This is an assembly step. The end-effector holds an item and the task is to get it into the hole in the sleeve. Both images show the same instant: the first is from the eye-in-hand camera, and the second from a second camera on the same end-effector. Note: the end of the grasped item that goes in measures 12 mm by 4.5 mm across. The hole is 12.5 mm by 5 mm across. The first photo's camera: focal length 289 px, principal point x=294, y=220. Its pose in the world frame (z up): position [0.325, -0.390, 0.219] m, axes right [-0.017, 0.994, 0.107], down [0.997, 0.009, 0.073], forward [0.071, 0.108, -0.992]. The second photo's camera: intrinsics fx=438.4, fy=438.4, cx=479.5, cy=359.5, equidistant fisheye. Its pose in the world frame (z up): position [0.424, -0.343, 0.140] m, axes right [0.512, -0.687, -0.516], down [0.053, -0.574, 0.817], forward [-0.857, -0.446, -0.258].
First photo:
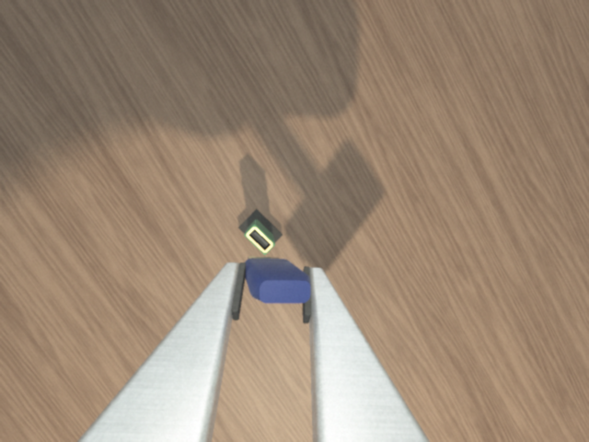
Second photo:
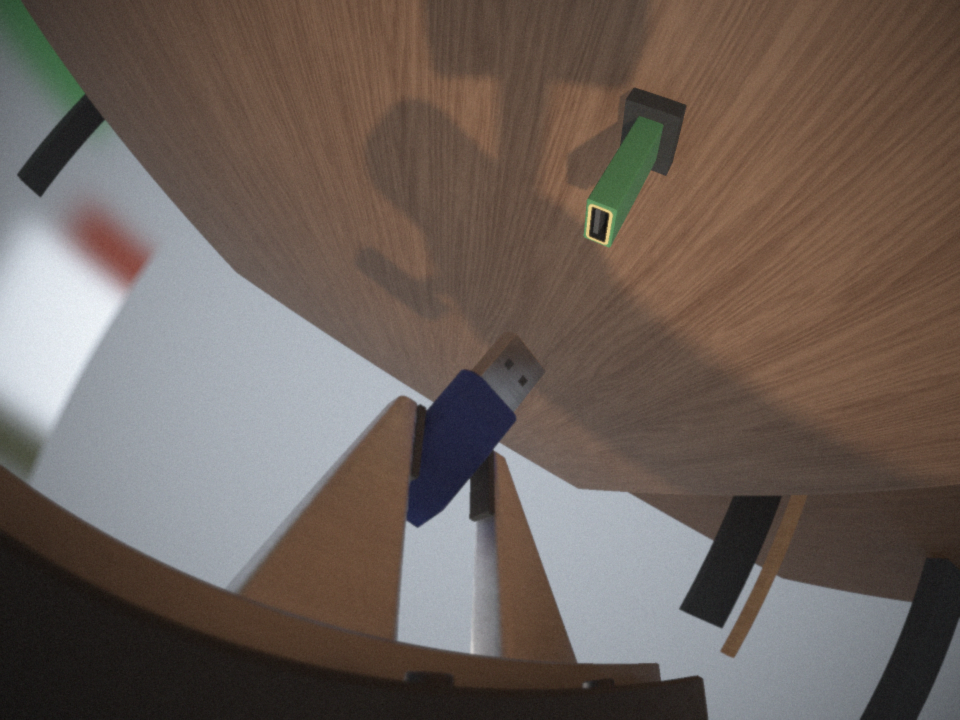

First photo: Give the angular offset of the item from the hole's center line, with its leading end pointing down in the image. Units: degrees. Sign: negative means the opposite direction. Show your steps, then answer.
Leading end at x=262, y=262
30 mm back along its center line: x=276, y=280
If it were straight, that would be at x=262, y=285
The difference has a component of 4.9 px up in the image
At about 3.48 px/mm, that's 4.9 / 3.48 = 1.4 mm
Its tail end leans asin(1.4 / 30) = 3° that way, so its leading end points down in the image
Final answer: 3
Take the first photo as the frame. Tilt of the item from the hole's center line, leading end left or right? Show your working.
Leading end at x=262, y=262
30 mm back along its center line: x=276, y=280
If it were straight, that would be at x=262, y=285
The difference has a component of 13.8 px right
At about 3.56 px/mm, that's 13.8 / 3.56 = 3.9 mm
Its tail end leans asin(3.9 / 30) = 7° that way, so its leading end points left
Final answer: Left
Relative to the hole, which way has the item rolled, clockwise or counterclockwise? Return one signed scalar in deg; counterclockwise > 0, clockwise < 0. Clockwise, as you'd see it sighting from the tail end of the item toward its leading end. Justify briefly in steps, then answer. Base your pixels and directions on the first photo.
Across its leading end, its midline runs from x=247, y=262 to x=278, y=263
Matched to the hole, that would run from x=251, y=252 to x=273, y=273
So it's rolled about 41° counterclockwise
Final answer: 41
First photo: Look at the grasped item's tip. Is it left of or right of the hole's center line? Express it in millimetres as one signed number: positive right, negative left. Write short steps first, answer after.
Leading end at x=262, y=262, hole at x=259, y=239
Gap along the axis ≈ 41.5 mm
Pushed straight in, it lands at x=263, y=245
Its miss has a component of 3.2 px right
Scale that way ≈ 1.91 px/mm
Offset = 3.2 / 1.91 = 1.7 mm
Final answer: 1.7
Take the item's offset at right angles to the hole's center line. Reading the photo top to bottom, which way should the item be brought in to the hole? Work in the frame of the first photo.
Toward the top
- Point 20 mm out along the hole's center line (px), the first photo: x=259, y=245
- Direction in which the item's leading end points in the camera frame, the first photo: [-0.23, -0.02, 0.97]
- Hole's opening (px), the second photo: x=598, y=225
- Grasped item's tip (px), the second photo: x=525, y=351
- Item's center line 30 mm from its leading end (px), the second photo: x=434, y=461
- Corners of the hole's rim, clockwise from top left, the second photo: x=591, y=205, x=609, y=213, x=605, y=243, x=588, y=236
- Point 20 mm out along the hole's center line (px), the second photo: x=565, y=281
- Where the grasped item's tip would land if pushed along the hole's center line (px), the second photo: x=603, y=218
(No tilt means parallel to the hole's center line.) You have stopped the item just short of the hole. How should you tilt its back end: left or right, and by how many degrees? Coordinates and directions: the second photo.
Right, 8°
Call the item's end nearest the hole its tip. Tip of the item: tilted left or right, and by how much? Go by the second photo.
Right by 8°
